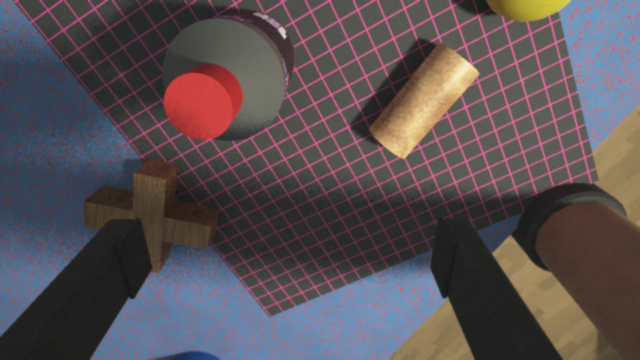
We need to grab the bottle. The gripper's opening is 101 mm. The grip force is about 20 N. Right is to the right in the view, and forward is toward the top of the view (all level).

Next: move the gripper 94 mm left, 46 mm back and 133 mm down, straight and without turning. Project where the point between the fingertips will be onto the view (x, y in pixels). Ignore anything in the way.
(174, 186)

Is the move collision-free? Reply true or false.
true
